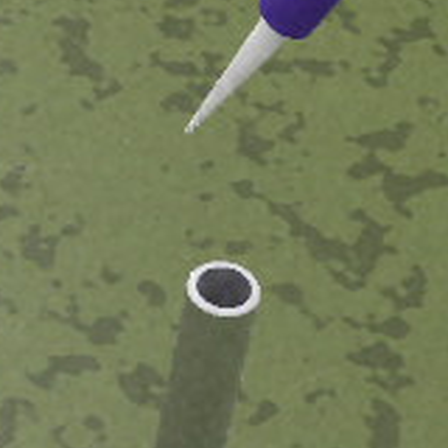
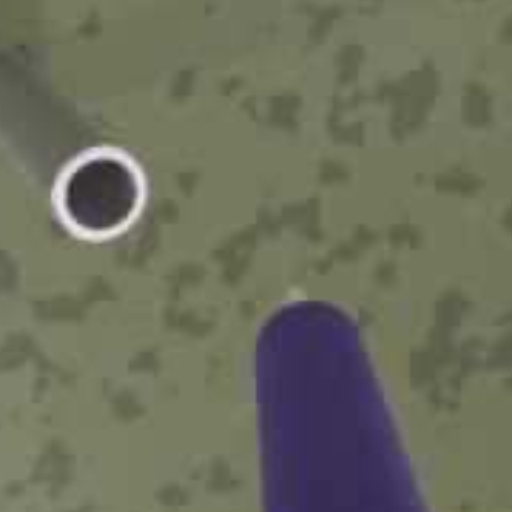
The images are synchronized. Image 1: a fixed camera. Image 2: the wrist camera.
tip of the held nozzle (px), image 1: (188, 130)
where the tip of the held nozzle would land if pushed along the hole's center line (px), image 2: (187, 192)
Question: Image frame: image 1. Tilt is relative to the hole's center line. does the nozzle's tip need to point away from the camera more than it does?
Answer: no
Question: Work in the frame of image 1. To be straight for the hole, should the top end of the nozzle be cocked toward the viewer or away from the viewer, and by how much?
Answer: Away from the viewer, 2°
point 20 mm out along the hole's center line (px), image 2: (138, 236)
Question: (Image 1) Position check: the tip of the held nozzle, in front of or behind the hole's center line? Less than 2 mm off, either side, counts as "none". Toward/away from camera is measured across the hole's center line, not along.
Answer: in front
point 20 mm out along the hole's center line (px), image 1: (239, 214)
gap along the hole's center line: 42.8 mm
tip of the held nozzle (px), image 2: (294, 291)
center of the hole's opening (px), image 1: (224, 287)
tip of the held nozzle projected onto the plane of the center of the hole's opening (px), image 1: (157, 291)
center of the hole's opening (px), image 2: (101, 194)
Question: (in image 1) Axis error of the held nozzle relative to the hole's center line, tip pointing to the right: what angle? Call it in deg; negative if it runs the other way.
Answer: -21
